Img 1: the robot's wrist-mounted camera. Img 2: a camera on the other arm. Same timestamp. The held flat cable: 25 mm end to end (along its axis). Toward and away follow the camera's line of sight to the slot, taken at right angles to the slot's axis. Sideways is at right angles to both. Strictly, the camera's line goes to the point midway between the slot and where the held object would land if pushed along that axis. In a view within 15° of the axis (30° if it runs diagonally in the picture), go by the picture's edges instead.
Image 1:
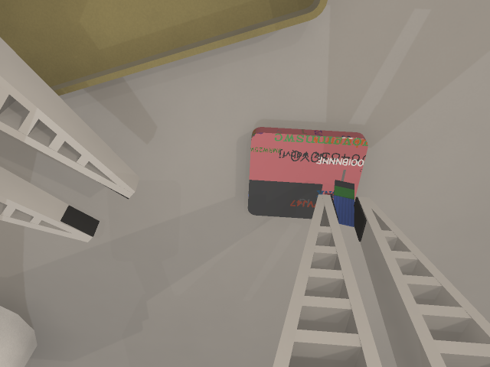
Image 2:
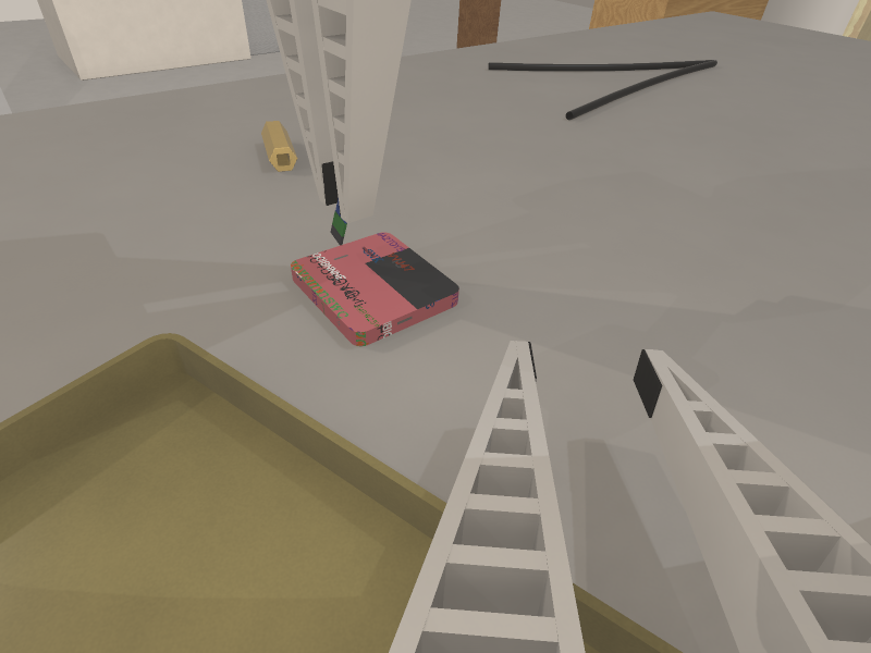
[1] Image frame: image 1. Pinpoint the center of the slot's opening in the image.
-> (334, 195)

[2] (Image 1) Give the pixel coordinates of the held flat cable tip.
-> (344, 182)

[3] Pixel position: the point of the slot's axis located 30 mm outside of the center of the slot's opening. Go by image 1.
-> (345, 234)

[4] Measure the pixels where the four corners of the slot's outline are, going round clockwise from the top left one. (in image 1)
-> (325, 193), (343, 194), (343, 196), (324, 195)

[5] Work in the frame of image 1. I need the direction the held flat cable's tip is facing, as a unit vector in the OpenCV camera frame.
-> [0.23, -0.67, 0.70]

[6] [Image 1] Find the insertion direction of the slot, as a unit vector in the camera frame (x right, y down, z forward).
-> [0.06, -0.54, 0.84]

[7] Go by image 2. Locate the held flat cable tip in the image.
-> (336, 238)

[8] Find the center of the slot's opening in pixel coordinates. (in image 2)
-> (368, 251)

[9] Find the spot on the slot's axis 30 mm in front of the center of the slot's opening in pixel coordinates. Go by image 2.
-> (366, 184)

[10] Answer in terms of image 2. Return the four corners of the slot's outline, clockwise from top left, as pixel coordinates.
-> (361, 247), (364, 246), (376, 256), (373, 257)

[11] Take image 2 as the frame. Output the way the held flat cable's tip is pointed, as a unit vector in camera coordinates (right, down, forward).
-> [-0.30, 0.72, 0.62]

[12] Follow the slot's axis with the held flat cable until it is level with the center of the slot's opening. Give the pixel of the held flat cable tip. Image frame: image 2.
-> (338, 261)

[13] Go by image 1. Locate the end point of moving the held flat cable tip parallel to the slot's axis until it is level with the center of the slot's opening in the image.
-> (340, 171)

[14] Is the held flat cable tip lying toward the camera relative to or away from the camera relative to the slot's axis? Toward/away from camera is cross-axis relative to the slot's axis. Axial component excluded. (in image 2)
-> Toward

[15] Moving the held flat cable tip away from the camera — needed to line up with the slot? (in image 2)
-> Yes

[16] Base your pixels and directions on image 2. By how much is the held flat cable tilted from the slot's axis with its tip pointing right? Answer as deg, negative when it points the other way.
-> -15

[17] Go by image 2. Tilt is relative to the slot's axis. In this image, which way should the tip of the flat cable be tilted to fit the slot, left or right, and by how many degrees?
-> Right, 15 degrees

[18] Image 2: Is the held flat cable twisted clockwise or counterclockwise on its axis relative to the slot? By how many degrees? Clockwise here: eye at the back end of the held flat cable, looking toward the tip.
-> Clockwise, 4°

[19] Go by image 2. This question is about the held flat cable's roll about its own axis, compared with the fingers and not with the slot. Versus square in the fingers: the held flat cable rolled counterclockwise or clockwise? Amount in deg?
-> Clockwise, 3°

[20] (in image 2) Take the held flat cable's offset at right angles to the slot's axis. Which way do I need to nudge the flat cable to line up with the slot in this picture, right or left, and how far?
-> Right, 12.7 mm

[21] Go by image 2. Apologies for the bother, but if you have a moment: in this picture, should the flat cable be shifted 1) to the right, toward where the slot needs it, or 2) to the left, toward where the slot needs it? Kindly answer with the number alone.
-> 1

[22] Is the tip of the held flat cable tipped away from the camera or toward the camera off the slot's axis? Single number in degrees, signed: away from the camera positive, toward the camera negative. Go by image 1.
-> -7

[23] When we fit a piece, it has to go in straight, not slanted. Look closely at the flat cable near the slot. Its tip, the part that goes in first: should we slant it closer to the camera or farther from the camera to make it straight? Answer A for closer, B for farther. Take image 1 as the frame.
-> B

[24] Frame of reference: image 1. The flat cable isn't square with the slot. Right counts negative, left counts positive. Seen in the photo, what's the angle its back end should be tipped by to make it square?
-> -13°

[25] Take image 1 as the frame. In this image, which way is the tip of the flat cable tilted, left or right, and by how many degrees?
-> Right, 13 degrees
